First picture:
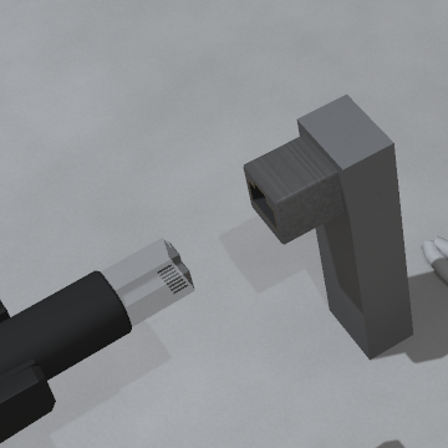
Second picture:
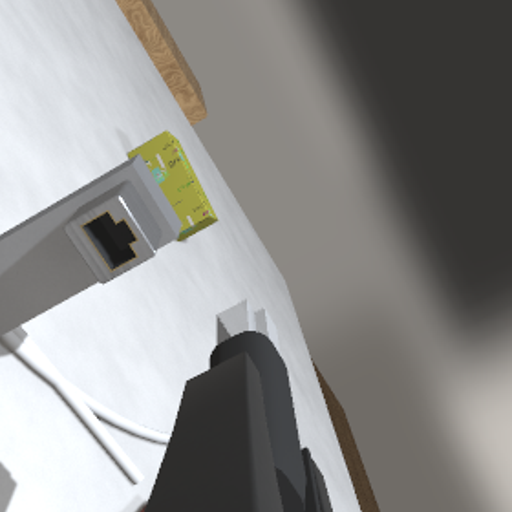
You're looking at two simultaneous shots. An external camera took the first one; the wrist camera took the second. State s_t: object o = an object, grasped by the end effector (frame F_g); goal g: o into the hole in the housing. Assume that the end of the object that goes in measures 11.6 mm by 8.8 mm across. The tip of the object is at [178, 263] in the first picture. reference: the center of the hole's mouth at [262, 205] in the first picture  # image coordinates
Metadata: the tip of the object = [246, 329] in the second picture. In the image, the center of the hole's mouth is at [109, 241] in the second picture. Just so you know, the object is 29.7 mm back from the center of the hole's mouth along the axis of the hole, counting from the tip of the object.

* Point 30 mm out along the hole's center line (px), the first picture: [150, 263]
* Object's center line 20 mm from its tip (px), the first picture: [93, 312]
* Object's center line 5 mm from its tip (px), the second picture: [246, 340]
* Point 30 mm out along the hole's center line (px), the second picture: [84, 286]
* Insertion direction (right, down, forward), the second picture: [-0.03, -0.43, 0.90]
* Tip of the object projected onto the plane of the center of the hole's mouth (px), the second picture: [244, 279]
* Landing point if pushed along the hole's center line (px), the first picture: [300, 199]

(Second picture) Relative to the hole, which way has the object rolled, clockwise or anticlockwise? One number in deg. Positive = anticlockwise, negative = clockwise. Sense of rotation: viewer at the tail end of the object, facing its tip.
0

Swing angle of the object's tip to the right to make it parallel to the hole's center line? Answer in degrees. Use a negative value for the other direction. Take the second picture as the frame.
1

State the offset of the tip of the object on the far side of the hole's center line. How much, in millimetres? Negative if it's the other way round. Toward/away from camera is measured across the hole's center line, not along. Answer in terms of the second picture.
1.1

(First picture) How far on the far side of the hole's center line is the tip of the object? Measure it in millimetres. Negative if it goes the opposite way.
-32.2

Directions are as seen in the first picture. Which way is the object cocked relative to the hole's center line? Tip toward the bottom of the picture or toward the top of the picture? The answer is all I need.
Up

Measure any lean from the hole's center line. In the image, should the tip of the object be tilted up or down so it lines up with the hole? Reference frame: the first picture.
down
